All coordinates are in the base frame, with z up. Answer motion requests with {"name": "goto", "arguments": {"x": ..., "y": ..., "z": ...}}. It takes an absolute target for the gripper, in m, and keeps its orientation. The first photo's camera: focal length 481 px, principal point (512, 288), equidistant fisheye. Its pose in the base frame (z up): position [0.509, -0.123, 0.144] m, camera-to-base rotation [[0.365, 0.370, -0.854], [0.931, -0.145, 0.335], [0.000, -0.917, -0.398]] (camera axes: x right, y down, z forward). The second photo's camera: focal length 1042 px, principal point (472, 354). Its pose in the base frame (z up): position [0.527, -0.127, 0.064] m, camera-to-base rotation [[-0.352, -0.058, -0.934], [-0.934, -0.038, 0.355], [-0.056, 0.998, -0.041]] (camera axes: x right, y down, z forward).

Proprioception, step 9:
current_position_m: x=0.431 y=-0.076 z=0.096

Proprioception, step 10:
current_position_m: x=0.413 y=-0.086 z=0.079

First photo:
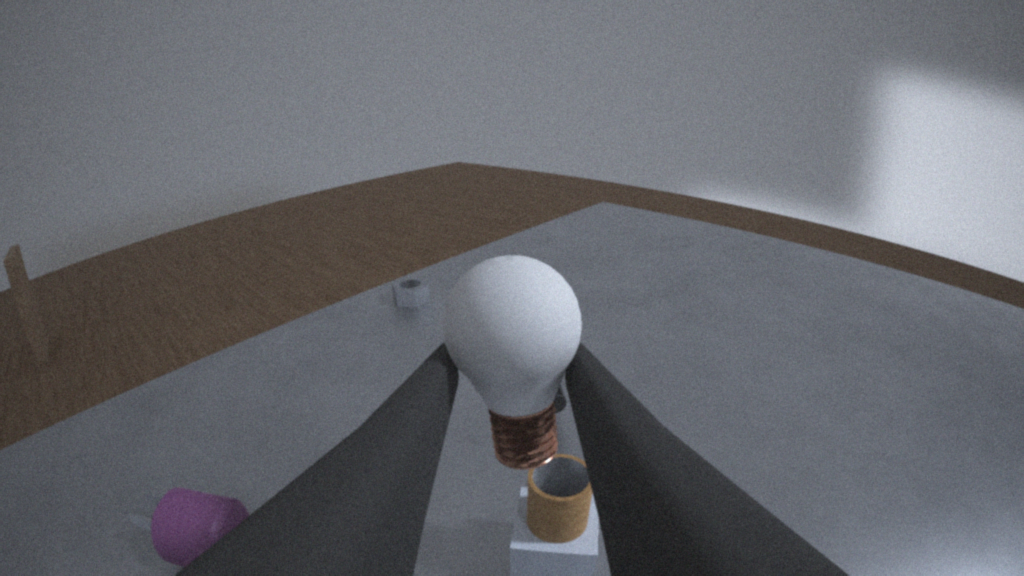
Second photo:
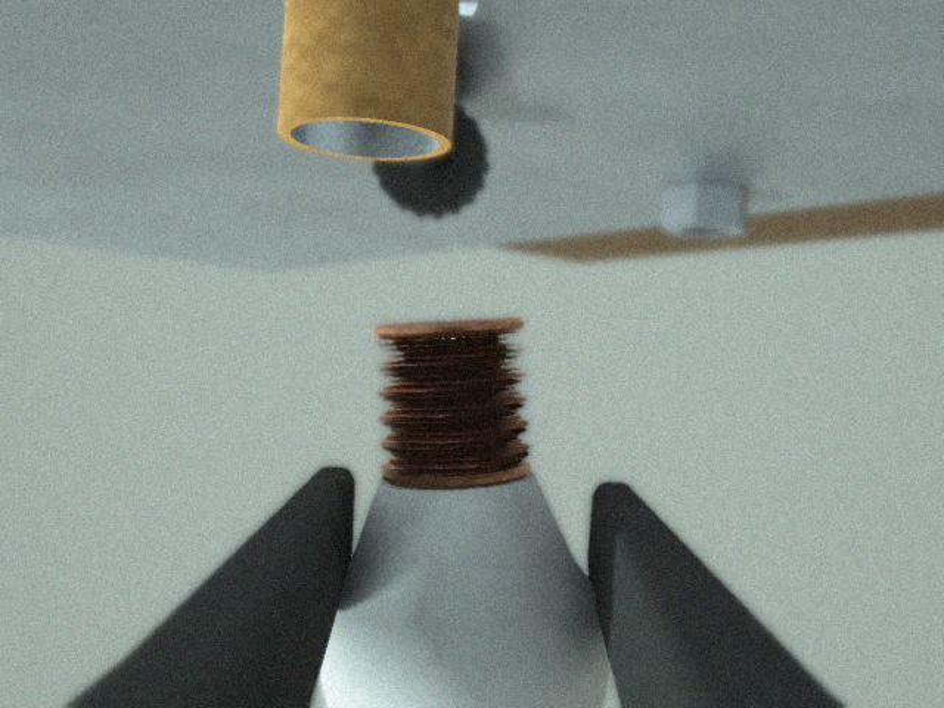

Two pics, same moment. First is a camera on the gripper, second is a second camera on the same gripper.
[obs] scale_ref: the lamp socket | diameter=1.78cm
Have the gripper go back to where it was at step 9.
{"name": "goto", "arguments": {"x": 0.431, "y": -0.076, "z": 0.096}}
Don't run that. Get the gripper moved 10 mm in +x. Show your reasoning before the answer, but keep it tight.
Now at x=0.413 y=-0.086 z=0.079
Move by x=0.010 y=0.000 z=0.000
x: 0.413 + 0.010 = 0.423
y: -0.086 + 0.000 = -0.086
z: 0.079 + 0.000 = 0.079
Answer: {"name": "goto", "arguments": {"x": 0.423, "y": -0.086, "z": 0.079}}
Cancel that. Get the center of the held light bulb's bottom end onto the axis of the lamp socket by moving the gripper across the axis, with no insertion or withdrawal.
{"name": "goto", "arguments": {"x": 0.406, "y": -0.071, "z": 0.079}}
